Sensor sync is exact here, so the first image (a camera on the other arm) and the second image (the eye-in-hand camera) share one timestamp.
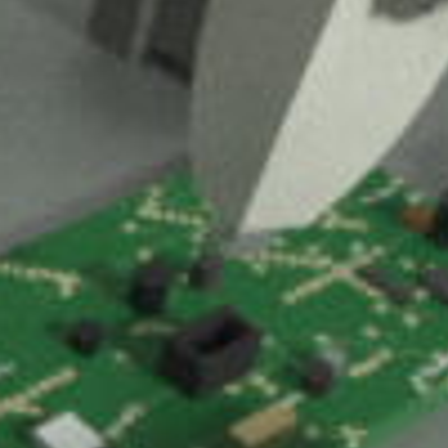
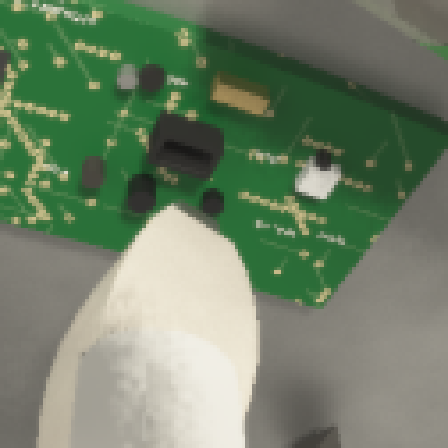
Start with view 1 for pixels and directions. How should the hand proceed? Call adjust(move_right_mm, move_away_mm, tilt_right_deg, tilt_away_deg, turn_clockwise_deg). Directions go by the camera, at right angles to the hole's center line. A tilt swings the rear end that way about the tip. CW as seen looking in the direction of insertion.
adjust(0.8, 1.2, -6, -10, -9)
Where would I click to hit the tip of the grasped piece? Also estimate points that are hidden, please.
[235, 246]
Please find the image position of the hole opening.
[215, 334]
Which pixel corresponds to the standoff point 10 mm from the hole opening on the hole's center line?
[230, 283]
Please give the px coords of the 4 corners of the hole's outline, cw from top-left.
[177, 336], [225, 311], [252, 332], [204, 357]
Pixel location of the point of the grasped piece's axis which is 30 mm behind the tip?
[316, 59]
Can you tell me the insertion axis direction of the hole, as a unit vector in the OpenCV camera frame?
[-0.09, 0.76, 0.64]
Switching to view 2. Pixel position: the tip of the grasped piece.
[193, 218]
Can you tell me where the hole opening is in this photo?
[185, 157]
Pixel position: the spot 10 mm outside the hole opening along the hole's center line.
[186, 189]
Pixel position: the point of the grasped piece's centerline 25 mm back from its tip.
[168, 309]
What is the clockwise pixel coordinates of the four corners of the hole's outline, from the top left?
[165, 139], [215, 155], [204, 174], [155, 159]
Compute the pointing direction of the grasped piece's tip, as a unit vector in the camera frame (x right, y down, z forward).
[0.20, -0.78, 0.59]
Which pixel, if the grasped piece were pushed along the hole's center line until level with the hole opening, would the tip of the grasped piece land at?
[192, 159]
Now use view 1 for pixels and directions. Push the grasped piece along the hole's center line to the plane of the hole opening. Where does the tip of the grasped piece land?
[208, 337]
